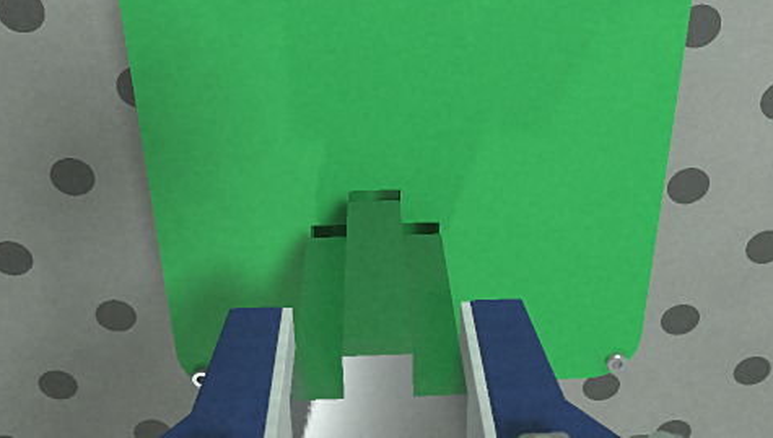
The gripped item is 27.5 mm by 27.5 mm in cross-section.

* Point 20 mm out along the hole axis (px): (377, 309)
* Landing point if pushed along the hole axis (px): (374, 237)
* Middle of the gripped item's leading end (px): (375, 256)
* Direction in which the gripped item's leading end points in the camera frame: [-0.03, -0.37, 0.93]
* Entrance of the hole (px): (375, 244)
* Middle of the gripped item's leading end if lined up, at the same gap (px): (376, 264)
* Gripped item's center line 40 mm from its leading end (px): (379, 420)
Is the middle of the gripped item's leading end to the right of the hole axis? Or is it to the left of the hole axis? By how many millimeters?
Left, 0.2 mm
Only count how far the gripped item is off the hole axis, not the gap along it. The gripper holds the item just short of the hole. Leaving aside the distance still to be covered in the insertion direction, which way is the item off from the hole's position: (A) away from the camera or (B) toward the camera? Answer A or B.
B
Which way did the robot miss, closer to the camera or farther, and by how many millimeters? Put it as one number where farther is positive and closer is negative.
-2.0 mm
